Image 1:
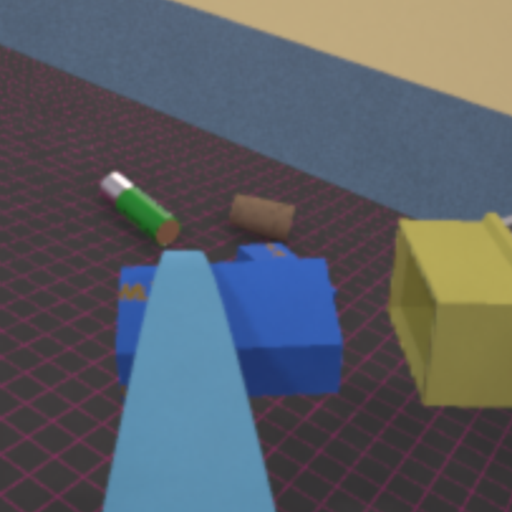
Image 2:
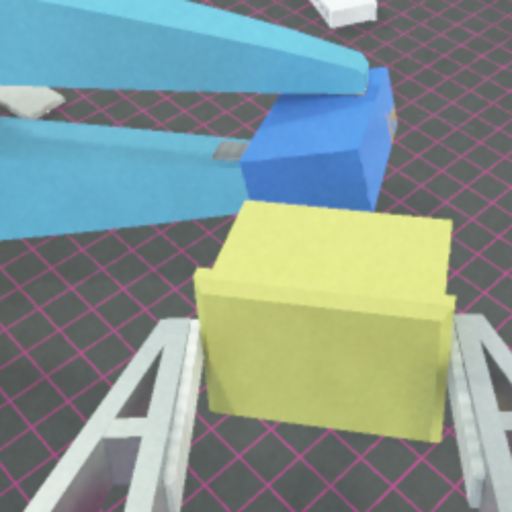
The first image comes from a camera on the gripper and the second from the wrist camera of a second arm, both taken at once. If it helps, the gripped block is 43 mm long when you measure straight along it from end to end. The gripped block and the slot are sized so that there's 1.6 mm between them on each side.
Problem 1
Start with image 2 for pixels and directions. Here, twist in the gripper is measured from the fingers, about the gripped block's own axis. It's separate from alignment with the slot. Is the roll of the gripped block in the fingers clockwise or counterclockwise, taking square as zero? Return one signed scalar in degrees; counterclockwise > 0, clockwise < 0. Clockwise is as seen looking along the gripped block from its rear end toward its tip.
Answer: -11

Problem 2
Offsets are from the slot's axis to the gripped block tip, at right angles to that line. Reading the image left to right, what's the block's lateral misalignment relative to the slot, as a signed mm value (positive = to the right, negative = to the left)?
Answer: -11.2 mm

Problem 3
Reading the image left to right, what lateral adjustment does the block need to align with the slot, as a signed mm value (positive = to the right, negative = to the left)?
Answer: +11.2 mm

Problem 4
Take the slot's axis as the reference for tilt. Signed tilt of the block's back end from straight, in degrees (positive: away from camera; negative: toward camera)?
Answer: +4°

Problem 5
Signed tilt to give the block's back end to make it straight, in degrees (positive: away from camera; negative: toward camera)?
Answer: -4°

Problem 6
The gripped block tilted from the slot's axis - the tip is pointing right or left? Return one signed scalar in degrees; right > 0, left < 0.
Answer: -1

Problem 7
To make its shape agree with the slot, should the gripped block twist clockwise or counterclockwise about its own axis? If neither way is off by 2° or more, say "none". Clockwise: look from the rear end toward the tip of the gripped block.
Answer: Counterclockwise
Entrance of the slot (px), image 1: x=409, y=307
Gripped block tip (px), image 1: x=331, y=323
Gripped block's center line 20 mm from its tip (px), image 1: x=232, y=327
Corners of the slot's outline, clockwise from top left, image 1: x=400, y=241, x=431, y=307, x=420, y=379, x=391, y=306
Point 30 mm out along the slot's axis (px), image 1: x=270, y=303
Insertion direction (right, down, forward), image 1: [1.00, 0.03, 0.01]
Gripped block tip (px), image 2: x=305, y=188
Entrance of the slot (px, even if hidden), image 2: x=346, y=268
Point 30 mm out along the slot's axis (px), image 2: x=371, y=174
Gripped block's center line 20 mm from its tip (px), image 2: x=325, y=143
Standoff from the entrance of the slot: 18.7 mm
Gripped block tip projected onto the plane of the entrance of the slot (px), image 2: x=283, y=248
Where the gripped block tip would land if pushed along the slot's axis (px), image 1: x=424, y=325

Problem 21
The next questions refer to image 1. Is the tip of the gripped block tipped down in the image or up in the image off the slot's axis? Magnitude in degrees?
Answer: 4° up

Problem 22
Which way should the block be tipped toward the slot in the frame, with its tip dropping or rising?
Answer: dropping
